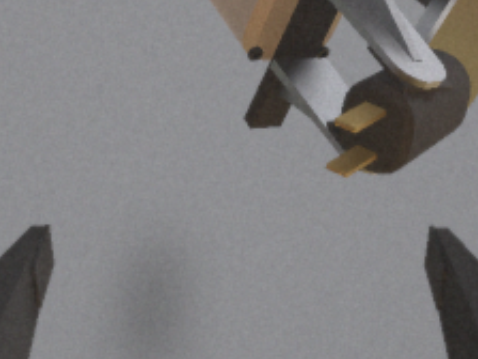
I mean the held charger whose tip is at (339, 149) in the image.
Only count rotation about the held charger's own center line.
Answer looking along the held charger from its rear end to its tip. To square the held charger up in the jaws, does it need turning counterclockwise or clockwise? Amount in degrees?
Counterclockwise, 17.7°

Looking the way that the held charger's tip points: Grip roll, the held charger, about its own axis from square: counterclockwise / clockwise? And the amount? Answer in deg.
Clockwise, 17.7°

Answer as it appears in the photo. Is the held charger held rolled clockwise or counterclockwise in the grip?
Counterclockwise

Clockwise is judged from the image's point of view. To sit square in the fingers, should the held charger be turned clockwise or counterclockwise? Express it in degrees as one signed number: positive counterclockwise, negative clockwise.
-17.7
